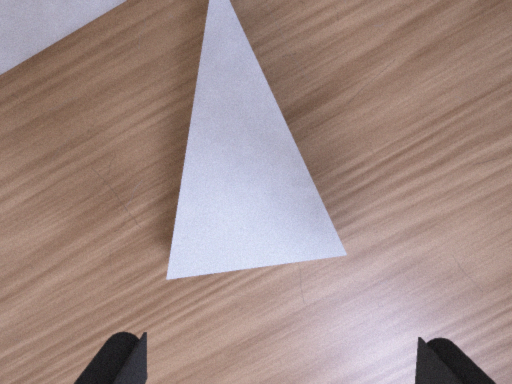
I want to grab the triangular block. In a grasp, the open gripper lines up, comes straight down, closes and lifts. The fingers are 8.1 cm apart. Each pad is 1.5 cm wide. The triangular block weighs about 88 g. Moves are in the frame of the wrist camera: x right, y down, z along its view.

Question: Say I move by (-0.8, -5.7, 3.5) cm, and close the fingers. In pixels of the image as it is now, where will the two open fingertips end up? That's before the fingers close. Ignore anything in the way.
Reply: (151, 171) and (356, 176)

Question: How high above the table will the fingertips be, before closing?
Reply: 2.6 cm

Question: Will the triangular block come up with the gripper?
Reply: No
